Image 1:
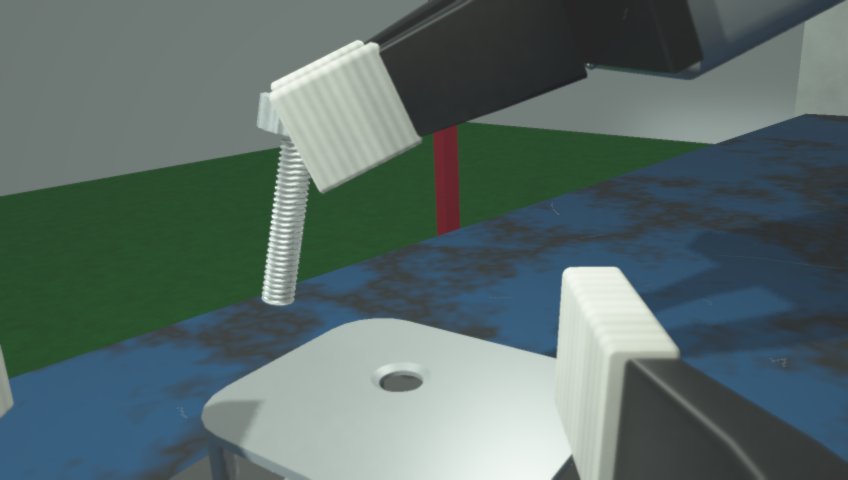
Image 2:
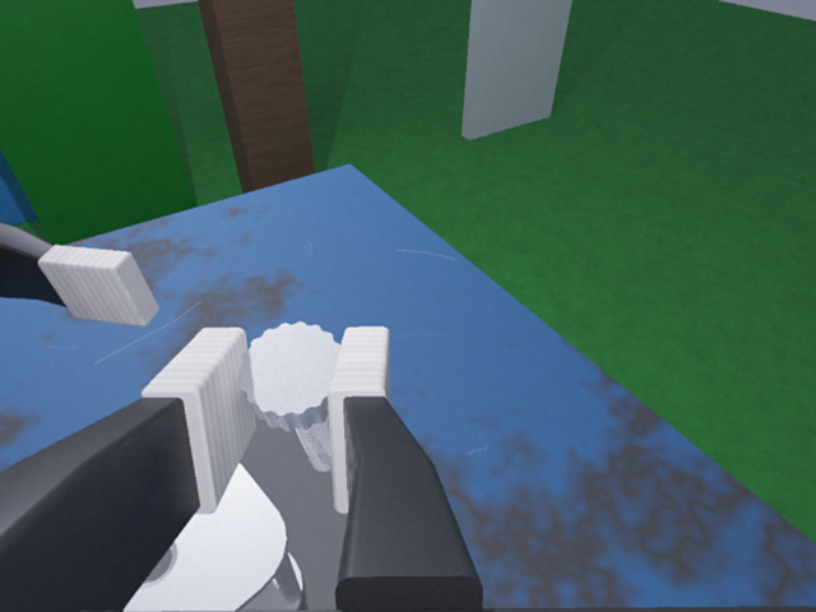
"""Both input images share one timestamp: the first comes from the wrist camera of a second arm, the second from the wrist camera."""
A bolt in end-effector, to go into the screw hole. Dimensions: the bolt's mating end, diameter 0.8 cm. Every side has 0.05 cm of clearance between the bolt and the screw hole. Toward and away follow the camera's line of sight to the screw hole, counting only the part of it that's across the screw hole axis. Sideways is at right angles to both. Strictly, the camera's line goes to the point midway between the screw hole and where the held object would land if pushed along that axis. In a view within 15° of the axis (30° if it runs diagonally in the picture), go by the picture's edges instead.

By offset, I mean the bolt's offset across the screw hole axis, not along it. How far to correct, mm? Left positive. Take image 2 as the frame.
44.9 mm
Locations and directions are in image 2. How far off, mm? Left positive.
-44.9 mm
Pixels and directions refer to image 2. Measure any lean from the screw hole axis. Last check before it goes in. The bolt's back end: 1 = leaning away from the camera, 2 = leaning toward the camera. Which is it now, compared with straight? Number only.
2
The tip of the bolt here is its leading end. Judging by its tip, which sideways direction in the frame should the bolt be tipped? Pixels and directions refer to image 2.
Left
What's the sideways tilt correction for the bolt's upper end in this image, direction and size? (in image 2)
Right, 7°
